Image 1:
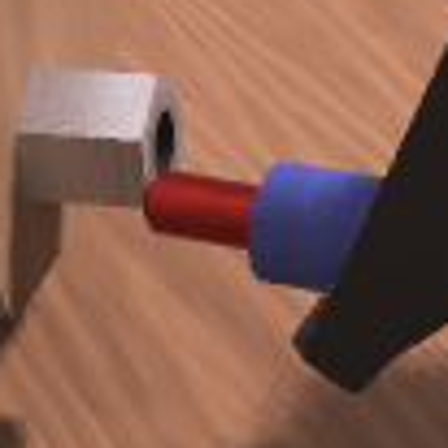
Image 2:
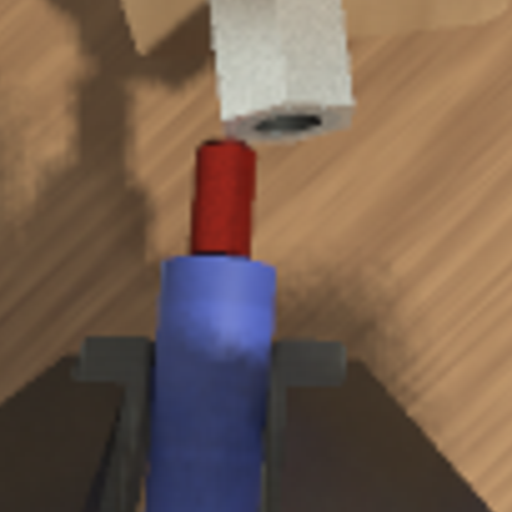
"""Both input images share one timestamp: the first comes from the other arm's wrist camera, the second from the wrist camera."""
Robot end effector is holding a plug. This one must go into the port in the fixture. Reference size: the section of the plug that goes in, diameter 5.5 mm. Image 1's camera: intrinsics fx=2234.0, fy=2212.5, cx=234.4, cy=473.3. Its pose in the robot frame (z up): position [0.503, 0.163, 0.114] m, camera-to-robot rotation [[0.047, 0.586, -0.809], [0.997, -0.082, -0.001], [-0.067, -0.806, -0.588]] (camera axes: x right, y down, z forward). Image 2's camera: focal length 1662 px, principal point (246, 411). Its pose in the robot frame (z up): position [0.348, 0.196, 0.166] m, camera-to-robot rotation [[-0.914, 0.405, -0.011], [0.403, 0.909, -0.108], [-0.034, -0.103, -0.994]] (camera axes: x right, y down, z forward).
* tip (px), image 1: (153, 199)
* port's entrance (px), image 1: (163, 143)
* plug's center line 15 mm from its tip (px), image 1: (319, 229)
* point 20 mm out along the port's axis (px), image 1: (396, 159)
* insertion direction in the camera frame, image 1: [-0.96, -0.10, 0.25]
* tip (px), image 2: (227, 143)
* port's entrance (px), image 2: (288, 123)
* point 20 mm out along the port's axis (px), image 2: (312, 351)
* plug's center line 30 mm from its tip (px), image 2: (204, 484)
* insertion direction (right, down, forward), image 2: [-0.10, -0.99, 0.11]
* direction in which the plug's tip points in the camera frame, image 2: [0.06, -0.99, 0.09]
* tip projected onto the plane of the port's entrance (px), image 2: (226, 138)
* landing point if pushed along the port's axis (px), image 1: (147, 199)

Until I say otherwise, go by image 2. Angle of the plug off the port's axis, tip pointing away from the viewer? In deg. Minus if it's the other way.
-1

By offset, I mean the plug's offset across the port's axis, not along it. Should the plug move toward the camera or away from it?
toward

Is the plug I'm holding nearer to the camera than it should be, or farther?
It's farther than it should be.

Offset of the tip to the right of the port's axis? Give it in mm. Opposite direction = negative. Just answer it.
-5.5

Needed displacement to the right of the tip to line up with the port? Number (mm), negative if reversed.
5.5
